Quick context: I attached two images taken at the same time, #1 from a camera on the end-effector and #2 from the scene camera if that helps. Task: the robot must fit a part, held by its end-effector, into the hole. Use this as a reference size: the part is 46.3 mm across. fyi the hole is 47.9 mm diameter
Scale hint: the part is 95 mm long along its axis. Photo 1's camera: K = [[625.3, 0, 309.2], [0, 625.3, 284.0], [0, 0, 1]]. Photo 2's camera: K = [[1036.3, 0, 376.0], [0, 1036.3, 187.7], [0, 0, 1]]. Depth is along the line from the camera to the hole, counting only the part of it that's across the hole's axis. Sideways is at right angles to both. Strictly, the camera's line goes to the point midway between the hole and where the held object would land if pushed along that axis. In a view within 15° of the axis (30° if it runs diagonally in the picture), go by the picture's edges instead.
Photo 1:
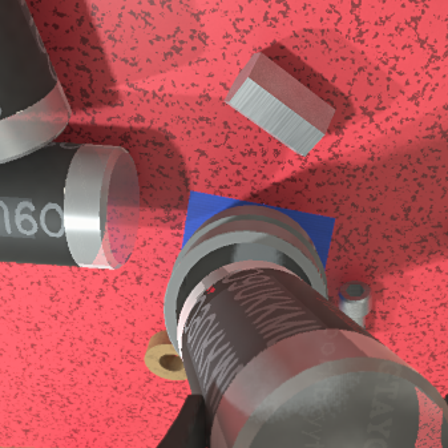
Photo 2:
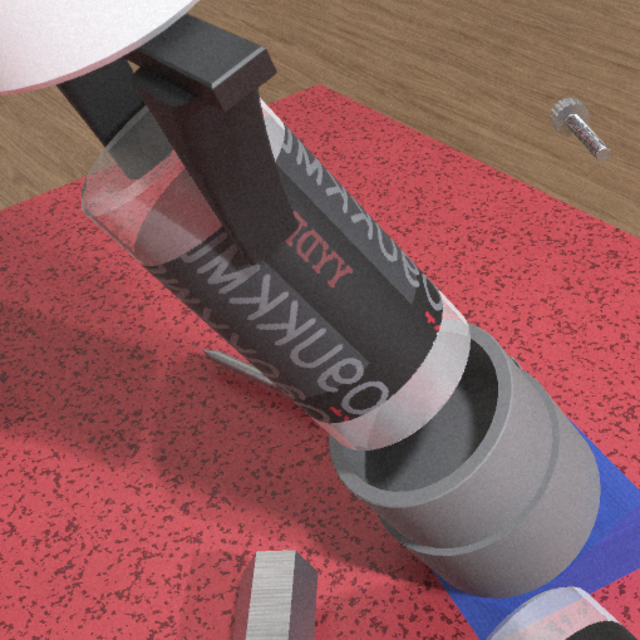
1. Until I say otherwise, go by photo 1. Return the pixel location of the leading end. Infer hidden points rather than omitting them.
(249, 328)
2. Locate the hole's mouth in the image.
(247, 312)
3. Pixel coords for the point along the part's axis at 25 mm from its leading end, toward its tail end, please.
(266, 354)
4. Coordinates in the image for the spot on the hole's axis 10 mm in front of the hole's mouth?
(246, 320)
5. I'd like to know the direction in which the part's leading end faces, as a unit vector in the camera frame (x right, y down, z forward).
[-0.29, -0.23, 0.93]
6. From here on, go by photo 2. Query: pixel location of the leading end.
(402, 378)
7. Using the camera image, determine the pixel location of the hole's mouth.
(416, 407)
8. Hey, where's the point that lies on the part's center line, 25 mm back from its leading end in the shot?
(343, 321)
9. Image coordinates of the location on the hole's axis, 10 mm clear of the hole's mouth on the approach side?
(399, 389)
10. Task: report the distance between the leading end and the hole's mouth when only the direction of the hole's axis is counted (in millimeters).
10.6
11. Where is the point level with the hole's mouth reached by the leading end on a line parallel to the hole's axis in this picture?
(420, 397)
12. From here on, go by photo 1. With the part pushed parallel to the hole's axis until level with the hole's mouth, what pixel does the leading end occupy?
(250, 319)
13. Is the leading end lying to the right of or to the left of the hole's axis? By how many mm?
1.4 mm right
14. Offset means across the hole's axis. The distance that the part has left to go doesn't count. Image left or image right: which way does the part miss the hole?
Image right
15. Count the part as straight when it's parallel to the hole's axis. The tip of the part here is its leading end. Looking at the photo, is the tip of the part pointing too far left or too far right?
It's pointing too far left.
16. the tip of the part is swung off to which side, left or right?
left
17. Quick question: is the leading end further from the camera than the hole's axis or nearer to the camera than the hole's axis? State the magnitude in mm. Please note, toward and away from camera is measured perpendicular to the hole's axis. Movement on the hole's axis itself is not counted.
2.5 mm further
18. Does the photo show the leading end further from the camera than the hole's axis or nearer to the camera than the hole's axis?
further
